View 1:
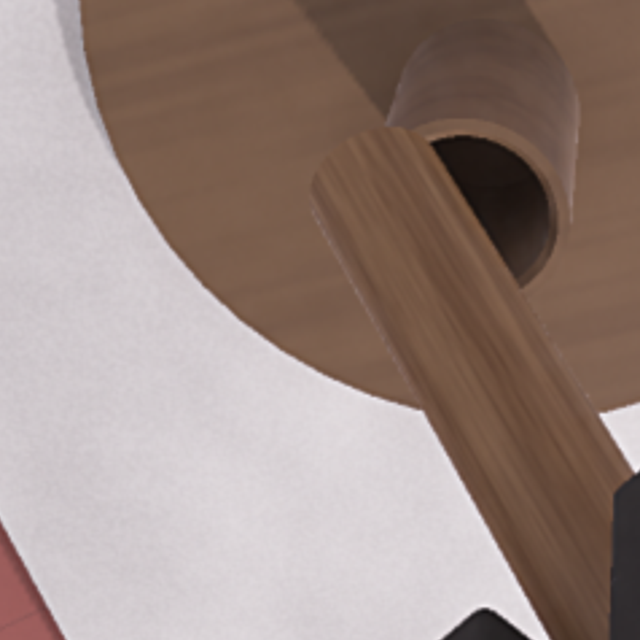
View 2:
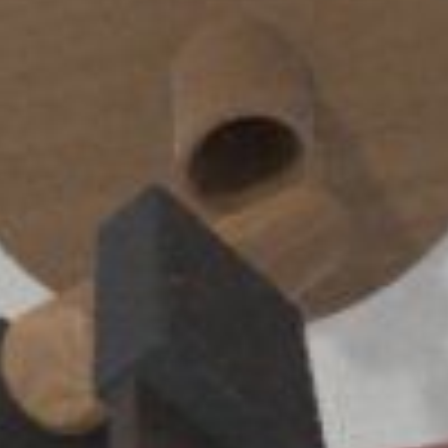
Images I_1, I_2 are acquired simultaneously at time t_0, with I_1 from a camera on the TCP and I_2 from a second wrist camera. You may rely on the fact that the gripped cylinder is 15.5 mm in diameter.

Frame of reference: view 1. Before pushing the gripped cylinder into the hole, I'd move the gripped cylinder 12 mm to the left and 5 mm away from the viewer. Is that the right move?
No. That move goes the wrong way. Tilt the gripped cylinder's tail end 31.3° to the left and 10.9° toward the viewer, pivoting on its tip. Shift the gripped cylinder 12 mm to the right and 5 mm away from the viewer. Then slide it straight in.
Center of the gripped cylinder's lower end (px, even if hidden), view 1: (368, 174)
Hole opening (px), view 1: (466, 219)
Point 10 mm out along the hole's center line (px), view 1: (459, 255)
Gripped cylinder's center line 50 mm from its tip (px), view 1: (554, 488)
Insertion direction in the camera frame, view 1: [0.00, -0.59, 0.81]
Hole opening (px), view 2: (250, 170)
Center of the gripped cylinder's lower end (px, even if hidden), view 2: (309, 230)
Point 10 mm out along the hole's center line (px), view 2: (254, 201)
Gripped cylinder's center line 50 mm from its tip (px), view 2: (190, 296)
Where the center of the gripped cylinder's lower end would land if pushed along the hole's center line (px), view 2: (305, 211)
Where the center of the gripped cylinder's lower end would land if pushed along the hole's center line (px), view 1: (375, 154)
